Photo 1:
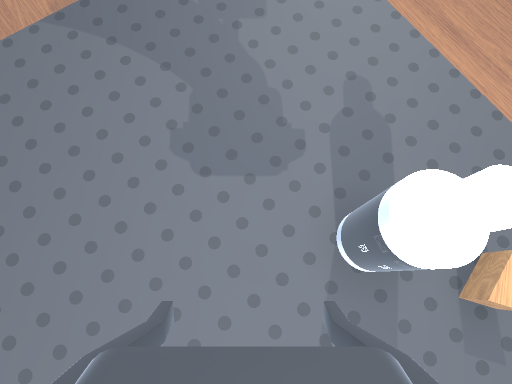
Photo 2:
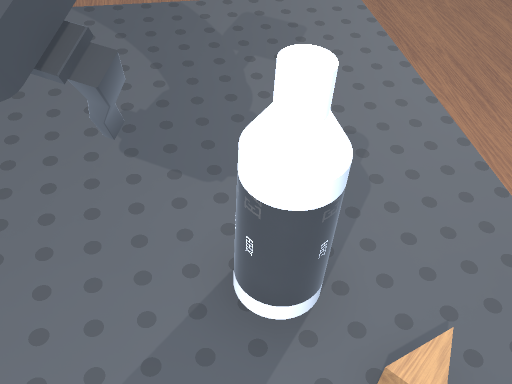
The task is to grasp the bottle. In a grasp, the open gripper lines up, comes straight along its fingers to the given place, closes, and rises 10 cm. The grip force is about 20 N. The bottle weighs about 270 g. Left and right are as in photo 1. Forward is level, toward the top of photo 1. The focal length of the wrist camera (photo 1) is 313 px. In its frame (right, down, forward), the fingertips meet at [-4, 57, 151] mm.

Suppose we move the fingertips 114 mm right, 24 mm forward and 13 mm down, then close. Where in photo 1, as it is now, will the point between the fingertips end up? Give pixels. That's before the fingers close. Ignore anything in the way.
[458, 261]

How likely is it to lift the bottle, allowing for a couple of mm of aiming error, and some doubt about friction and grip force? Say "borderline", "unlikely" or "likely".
unlikely

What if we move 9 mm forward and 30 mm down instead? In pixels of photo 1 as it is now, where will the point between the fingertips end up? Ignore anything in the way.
[249, 289]

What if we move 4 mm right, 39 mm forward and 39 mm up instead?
[257, 215]

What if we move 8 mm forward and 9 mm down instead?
[248, 292]

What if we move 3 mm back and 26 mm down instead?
[249, 312]
